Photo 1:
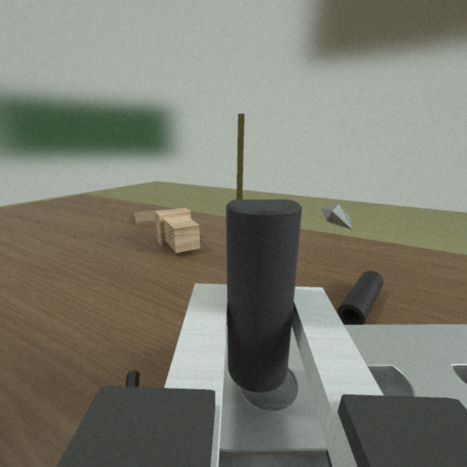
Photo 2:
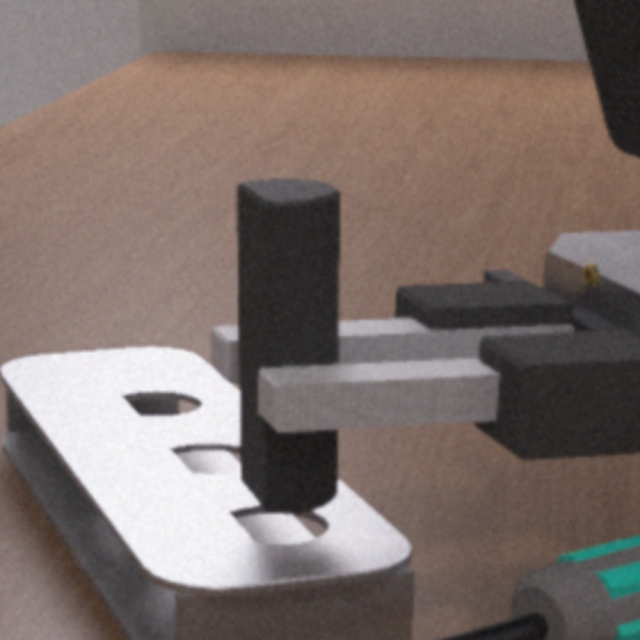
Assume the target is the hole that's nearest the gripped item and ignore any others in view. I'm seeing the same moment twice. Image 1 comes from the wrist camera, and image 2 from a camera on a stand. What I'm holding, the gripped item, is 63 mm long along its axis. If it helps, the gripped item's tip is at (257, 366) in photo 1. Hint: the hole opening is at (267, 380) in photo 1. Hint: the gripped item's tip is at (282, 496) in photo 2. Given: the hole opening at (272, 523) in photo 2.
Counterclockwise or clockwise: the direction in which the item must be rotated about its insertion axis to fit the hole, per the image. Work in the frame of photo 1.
counterclockwise
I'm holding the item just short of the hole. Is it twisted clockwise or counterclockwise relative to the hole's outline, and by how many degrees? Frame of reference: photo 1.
Clockwise, 2.3 degrees.
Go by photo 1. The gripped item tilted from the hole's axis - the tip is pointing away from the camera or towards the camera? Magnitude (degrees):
towards, 1.3°
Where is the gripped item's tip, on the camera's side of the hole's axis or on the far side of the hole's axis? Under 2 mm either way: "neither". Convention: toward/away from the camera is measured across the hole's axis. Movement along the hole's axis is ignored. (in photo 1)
neither
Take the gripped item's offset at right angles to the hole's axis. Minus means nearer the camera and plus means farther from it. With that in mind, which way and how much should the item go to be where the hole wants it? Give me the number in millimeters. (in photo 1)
+1 mm
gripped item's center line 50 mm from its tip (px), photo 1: (262, 243)
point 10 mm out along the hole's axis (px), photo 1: (269, 361)
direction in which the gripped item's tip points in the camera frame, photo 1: [0.00, 0.95, 0.32]
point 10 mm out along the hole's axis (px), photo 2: (273, 478)
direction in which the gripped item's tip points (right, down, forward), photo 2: [0.03, 0.94, 0.34]
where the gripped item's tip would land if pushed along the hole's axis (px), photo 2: (281, 531)
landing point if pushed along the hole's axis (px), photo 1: (256, 381)
